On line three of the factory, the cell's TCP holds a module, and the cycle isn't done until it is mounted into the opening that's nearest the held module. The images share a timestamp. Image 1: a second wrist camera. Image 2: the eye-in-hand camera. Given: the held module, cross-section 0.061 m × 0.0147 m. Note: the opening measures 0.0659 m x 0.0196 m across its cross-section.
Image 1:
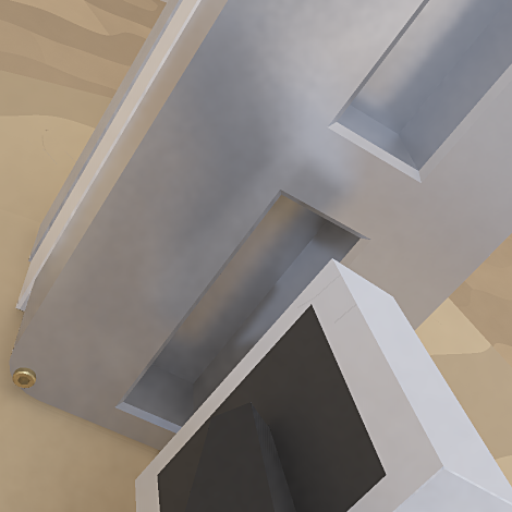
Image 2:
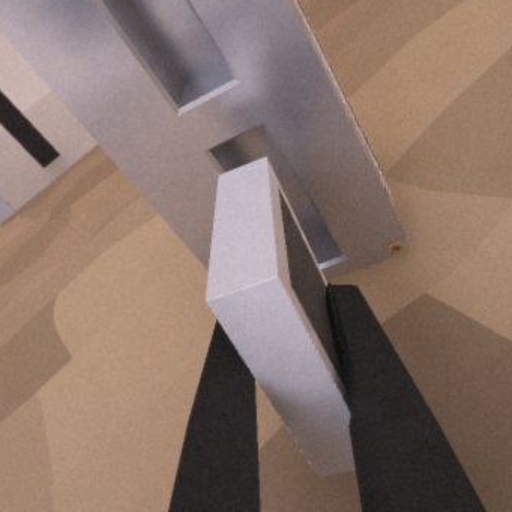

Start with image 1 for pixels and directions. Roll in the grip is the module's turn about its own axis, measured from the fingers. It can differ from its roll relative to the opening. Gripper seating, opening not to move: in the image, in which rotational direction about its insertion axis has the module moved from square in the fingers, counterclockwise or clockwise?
Counterclockwise
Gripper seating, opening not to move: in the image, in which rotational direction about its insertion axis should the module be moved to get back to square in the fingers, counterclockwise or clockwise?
Clockwise
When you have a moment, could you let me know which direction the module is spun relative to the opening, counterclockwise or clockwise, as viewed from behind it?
Clockwise
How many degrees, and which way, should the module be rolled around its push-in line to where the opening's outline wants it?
5° counterclockwise.
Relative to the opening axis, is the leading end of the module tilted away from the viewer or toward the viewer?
away
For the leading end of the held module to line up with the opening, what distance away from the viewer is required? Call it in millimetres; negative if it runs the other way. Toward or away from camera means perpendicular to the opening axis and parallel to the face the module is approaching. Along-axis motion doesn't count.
3.4
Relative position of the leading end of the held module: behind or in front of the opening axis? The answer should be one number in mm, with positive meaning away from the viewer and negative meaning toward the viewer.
-3.4
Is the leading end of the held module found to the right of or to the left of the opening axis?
right
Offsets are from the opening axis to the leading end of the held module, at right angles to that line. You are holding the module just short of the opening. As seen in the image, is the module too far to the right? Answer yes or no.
Yes
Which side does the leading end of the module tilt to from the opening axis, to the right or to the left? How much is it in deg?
left, 6 deg
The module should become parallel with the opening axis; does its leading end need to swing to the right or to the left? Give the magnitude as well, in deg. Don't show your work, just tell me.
right, 6 deg
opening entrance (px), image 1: [232, 330]
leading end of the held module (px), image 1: [256, 393]
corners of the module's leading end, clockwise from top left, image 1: [332, 257], [392, 296], [193, 505], [135, 479]
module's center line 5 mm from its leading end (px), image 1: [261, 410]
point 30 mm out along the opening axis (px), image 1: [239, 433]
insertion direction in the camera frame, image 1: [0.01, -0.55, 0.84]
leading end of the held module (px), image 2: [283, 246]
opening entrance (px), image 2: [282, 209]
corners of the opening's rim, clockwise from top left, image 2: [209, 152], [262, 126], [344, 257], [297, 275]
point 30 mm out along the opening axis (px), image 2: [290, 274]
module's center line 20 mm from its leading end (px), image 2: [289, 293]
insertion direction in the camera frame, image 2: [0.01, -0.55, 0.84]
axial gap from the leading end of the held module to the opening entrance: 23.2 mm
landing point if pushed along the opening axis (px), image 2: [278, 198]
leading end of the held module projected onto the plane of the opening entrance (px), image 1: [248, 317]
